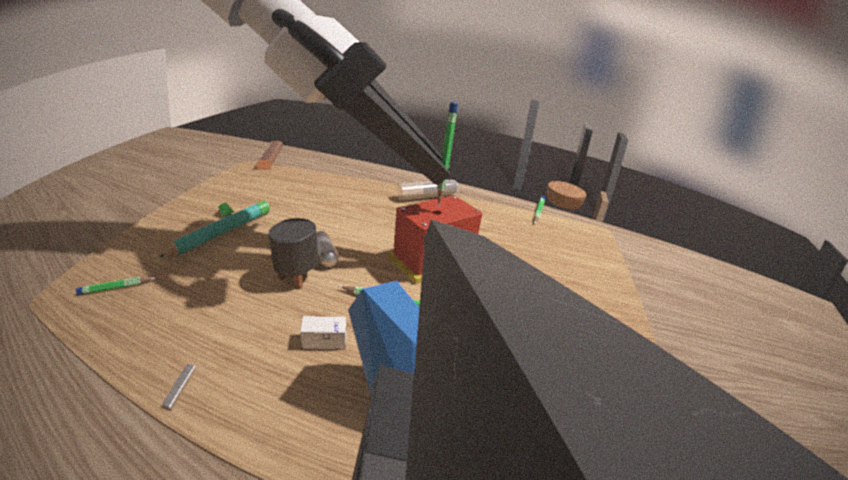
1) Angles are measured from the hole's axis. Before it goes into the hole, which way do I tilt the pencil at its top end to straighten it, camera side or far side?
Camera side
